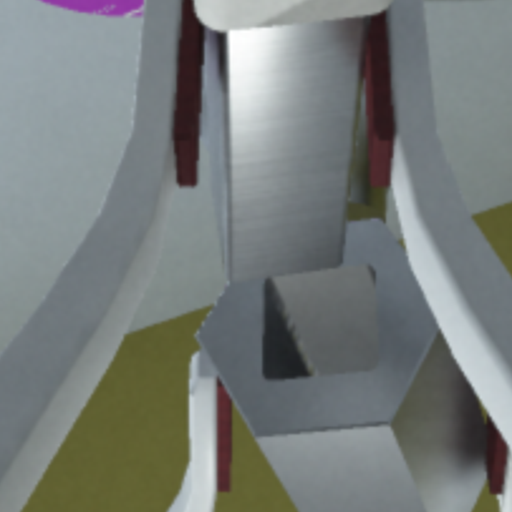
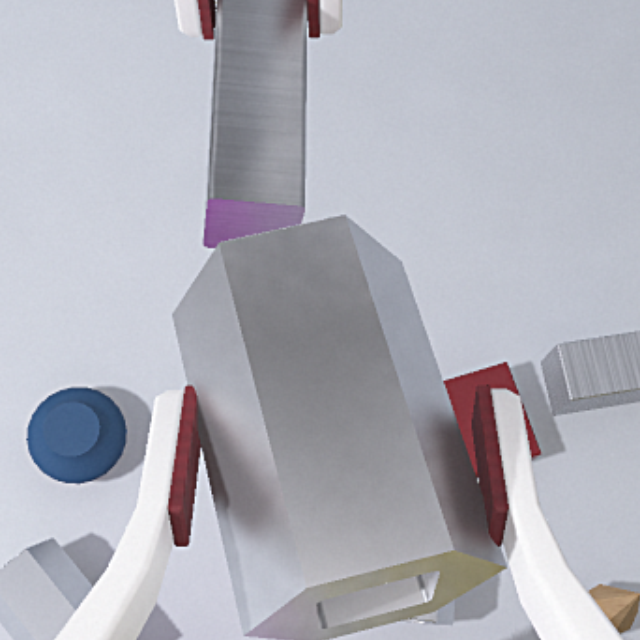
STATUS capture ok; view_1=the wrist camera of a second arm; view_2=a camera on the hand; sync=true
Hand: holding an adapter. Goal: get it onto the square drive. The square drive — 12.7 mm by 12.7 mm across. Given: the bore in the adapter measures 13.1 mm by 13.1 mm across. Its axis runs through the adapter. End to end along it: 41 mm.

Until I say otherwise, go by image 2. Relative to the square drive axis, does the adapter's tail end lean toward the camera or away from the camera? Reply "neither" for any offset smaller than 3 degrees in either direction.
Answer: Toward

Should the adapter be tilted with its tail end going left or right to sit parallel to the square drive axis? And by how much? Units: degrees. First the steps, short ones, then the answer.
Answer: Leading end at [287, 285]
30 mm back along its center line: [350, 507]
If it were straight, that would be at [283, 520]
The difference has a component of 66.2 px right
At about 8.89 px/mm, that's 66.2 / 8.89 = 7.4 mm
Its tail end leans asin(7.4 / 30) = 14° that way, so its leading end points left
Answer: Left, 14 degrees

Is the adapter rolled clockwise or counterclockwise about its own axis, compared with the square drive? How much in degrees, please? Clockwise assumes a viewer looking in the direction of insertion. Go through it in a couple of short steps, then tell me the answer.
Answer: Across its leading end, its midline runs from [178, 310] to [394, 261]
Matched to the square drive, that would run from [177, 300] to [392, 271]
So it's rolled about 10° counterclockwise
Answer: Counterclockwise, 10 degrees

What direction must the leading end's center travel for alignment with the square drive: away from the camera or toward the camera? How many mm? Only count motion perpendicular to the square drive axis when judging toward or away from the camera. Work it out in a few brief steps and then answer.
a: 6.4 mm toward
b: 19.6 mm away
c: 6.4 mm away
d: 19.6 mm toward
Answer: Image 2: leading end at [287, 285], square drive at [252, 227]
Image 1: leading end at [319, 321], square drive at [275, 222]
Let g be the gap along the axis, d the offset away from image 2's camera, and s the offset to the right in image 2
s ≈ 4.7 mm
In image 2 it looks 6.9 mm out along the axis: 0.86 g + 0.51 d - 0.01 s = 6.9
In image 1 it looks 10.8 mm out along the axis: 0.48 g - 0.87 d - 0.09 s = 10.8
Solving: g = 11.9 mm, d = -6.4 mm
Answer: c

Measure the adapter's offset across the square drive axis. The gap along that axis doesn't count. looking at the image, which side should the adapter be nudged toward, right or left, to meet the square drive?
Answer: left

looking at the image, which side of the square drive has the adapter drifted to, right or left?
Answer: right

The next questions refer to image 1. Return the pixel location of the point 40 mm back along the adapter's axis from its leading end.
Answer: [384, 464]

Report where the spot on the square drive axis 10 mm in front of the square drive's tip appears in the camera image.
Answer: [274, 264]

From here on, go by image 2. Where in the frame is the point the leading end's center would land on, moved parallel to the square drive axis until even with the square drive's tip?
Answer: [289, 203]

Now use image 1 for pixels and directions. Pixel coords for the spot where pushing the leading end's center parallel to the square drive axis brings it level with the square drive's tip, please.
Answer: [324, 272]

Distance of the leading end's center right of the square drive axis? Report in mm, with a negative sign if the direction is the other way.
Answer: 5.5
